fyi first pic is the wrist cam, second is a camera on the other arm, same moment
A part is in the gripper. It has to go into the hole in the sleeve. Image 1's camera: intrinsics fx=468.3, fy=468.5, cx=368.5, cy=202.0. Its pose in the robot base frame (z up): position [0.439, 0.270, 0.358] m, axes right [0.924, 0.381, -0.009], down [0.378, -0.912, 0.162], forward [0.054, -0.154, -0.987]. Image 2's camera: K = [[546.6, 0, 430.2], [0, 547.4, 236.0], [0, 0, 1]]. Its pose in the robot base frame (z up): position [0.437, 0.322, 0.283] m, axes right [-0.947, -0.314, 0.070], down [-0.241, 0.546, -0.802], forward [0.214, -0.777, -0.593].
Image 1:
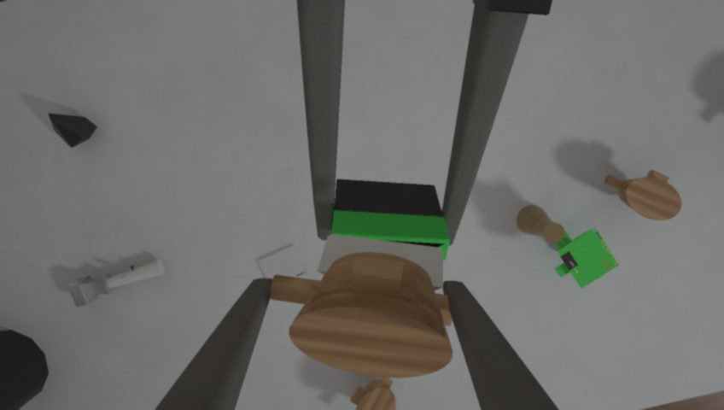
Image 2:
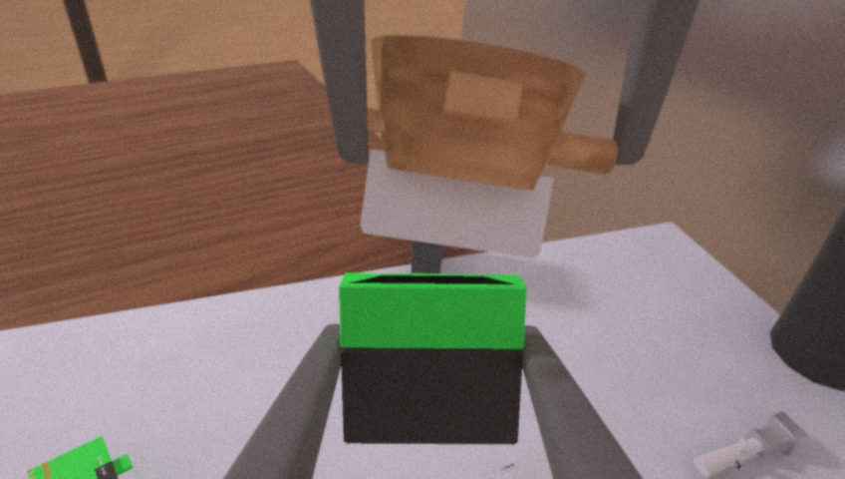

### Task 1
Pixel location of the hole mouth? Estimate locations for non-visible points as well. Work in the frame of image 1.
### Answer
(390, 247)

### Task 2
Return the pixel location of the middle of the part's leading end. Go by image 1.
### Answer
(384, 247)

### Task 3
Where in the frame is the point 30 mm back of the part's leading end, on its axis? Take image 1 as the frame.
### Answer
(372, 326)

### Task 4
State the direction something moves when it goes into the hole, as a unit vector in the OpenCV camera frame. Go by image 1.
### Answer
[-0.02, -0.53, 0.85]

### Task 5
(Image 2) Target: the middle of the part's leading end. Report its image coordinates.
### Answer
(449, 243)

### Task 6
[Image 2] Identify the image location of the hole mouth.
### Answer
(432, 279)

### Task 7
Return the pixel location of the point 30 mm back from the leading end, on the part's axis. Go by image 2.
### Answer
(473, 90)

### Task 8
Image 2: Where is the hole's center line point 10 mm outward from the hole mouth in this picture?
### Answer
(433, 234)

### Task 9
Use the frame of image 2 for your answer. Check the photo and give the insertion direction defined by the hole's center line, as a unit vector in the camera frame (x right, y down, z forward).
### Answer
[-0.01, 0.97, 0.24]

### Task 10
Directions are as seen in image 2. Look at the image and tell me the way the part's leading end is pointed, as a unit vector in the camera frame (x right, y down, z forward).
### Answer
[-0.15, 0.98, 0.12]

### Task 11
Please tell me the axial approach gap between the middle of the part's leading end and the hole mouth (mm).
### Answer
10.1 mm

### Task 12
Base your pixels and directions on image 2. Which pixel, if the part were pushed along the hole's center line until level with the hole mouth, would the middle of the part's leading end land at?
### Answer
(448, 292)

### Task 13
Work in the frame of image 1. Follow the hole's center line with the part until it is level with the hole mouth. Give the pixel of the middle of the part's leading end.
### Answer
(383, 228)

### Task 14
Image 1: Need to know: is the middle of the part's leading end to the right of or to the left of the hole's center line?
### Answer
left

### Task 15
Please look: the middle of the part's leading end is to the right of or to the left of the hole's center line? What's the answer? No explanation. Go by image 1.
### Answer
left

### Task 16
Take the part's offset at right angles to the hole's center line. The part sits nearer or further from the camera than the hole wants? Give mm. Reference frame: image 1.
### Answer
Nearer, 8.2 mm.

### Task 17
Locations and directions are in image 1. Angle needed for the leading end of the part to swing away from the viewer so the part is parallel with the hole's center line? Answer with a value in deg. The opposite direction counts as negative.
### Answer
+5

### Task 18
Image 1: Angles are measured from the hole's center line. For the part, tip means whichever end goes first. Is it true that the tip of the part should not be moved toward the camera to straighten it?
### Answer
Yes

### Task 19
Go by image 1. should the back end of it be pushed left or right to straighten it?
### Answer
right

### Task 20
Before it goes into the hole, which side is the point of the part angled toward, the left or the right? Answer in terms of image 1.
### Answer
It's angled toward the right.

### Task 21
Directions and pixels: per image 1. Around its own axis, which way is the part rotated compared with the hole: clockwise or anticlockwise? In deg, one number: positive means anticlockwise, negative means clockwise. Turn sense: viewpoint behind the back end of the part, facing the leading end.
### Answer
+1

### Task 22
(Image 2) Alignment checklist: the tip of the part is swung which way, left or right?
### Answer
left

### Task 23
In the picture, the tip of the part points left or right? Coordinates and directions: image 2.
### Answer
left
